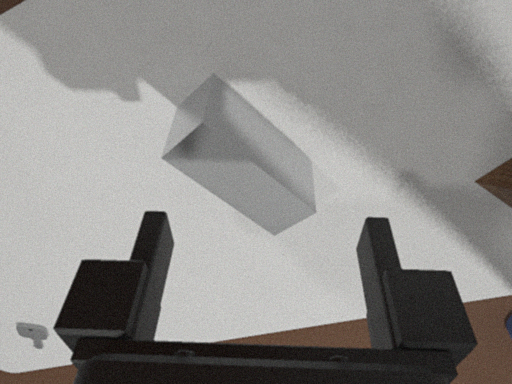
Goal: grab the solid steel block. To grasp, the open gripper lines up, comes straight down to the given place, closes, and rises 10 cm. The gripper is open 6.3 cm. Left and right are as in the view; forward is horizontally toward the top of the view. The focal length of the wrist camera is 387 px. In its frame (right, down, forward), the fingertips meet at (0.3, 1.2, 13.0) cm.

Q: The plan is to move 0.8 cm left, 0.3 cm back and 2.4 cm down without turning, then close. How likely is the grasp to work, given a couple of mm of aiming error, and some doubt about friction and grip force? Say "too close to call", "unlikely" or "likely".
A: too close to call

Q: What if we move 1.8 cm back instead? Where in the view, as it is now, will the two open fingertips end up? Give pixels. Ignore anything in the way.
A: (179, 257) and (350, 262)
